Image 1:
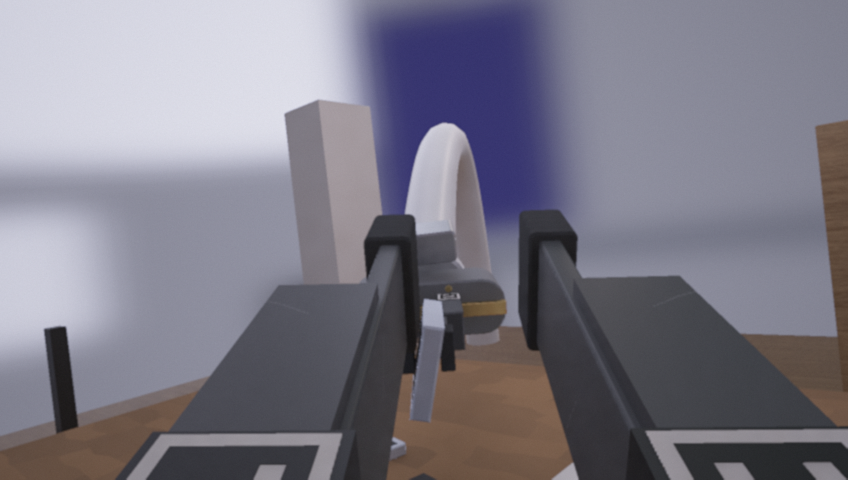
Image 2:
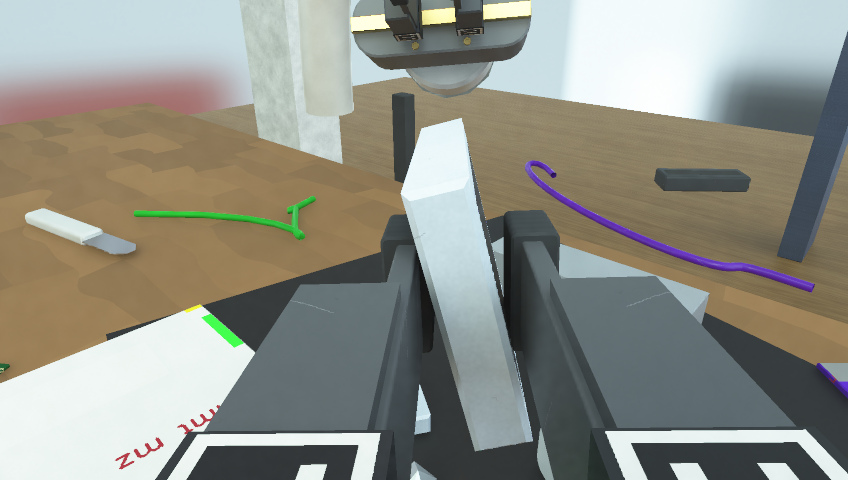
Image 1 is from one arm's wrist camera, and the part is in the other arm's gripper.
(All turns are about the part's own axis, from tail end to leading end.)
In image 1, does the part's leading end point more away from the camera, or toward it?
Toward
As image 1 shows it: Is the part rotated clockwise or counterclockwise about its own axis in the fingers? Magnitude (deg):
12.1 degrees clockwise
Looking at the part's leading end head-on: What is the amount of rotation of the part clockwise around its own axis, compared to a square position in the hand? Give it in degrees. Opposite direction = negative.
12.1
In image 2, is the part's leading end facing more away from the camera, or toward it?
Away
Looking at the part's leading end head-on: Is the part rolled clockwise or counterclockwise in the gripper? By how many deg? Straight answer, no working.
12.1 degrees clockwise
